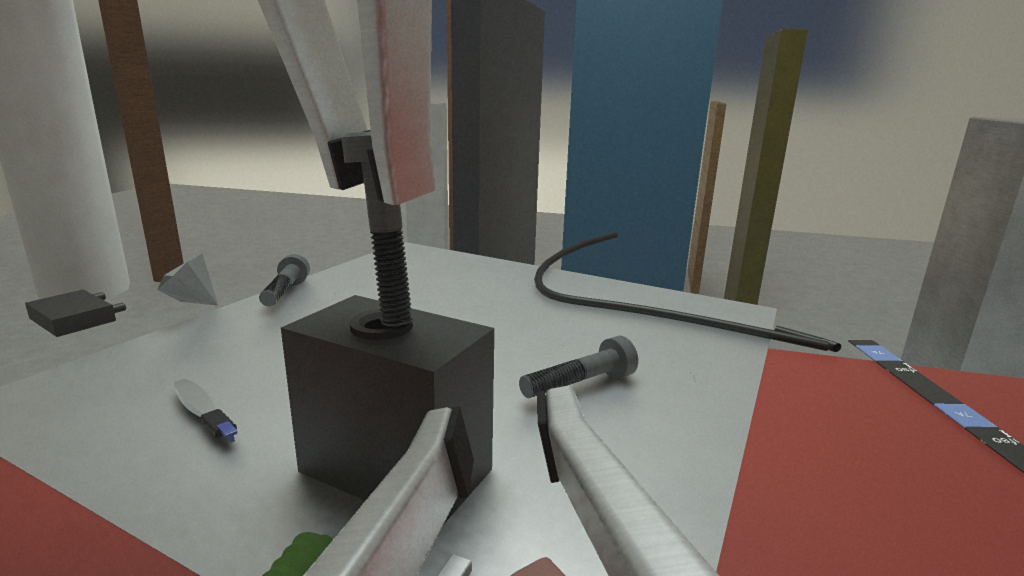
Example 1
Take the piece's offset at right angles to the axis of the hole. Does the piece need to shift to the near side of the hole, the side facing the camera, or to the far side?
far
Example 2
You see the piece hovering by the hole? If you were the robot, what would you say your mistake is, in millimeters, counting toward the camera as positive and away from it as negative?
+4.3 mm
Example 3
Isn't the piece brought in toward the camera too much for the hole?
Yes
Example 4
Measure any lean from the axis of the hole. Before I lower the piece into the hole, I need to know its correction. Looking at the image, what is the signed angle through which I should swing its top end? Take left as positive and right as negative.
-4°
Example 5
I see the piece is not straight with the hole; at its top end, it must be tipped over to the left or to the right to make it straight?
It must be tipped to the right.
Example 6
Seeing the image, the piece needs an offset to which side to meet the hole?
The left
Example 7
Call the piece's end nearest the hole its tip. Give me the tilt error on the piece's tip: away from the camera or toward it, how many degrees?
Toward the camera, 6°
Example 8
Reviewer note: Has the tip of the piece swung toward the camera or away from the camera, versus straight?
The tip has swung 6° toward the camera.
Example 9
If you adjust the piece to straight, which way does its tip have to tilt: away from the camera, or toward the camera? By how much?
Away from the camera, 6 degrees
